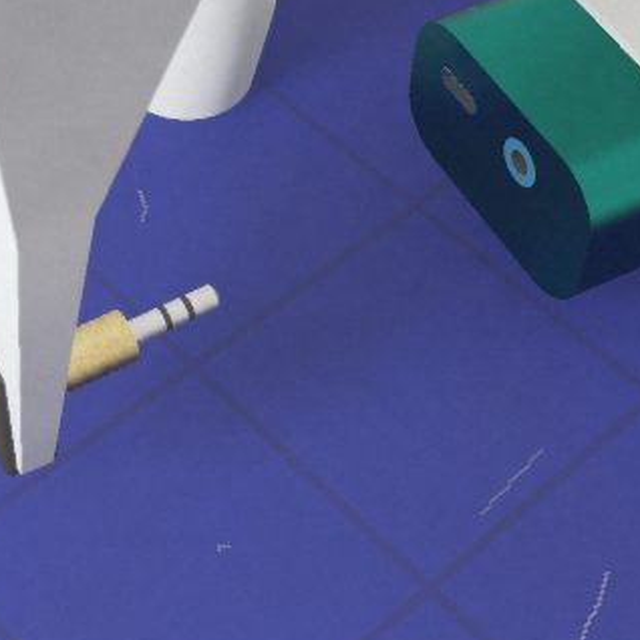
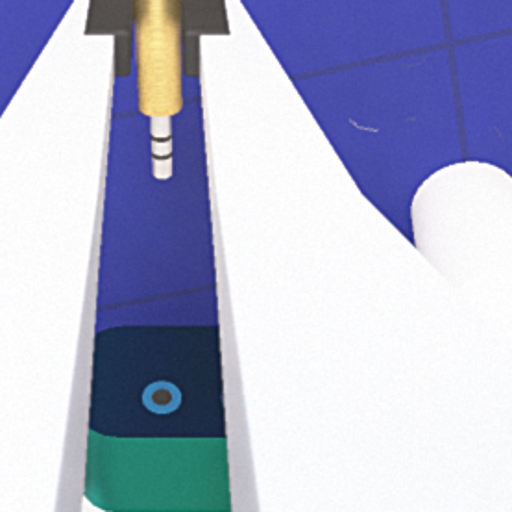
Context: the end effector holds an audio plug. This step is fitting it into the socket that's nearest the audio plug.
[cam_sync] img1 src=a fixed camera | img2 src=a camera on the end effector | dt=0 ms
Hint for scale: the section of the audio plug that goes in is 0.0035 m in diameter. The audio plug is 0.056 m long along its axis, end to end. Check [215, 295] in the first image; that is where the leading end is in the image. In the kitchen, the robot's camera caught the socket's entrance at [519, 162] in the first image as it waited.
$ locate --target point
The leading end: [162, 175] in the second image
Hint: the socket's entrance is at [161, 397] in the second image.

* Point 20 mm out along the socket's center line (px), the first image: [403, 209]
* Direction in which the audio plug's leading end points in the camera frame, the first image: [0.88, -0.36, 0.31]
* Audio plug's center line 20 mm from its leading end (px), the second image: [159, 73]
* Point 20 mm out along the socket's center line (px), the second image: [162, 318]
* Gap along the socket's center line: 50.3 mm
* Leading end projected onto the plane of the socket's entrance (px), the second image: [161, 387]
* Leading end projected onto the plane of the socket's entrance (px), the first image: [517, 173]
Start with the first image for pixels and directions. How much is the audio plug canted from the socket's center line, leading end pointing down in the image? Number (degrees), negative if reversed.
-2
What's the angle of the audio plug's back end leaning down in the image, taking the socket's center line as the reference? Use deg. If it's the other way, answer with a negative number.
+2
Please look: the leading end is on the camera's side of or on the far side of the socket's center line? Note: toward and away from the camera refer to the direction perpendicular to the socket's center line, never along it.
Far side
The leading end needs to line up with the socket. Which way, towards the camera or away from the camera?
Towards
